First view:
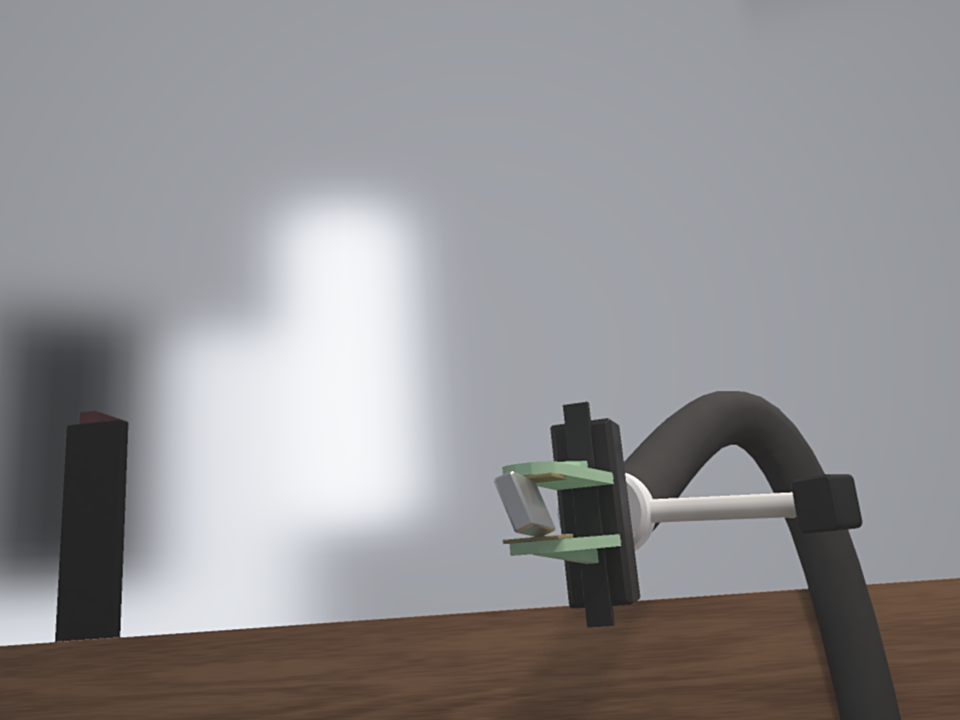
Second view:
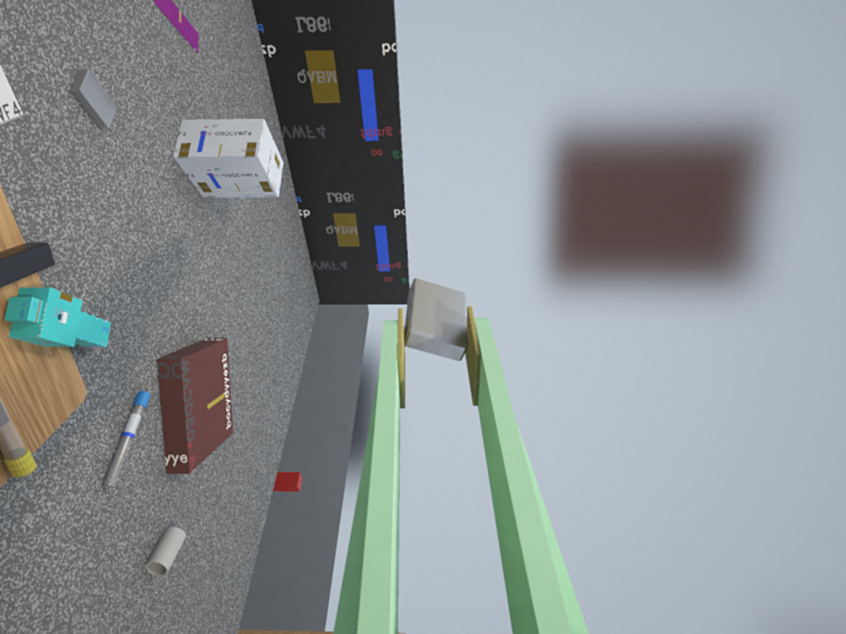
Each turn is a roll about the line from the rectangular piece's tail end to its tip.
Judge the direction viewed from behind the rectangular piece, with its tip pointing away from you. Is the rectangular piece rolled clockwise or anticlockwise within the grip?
Clockwise

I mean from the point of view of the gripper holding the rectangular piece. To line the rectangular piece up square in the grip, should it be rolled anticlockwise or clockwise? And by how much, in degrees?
Anticlockwise, 19 degrees
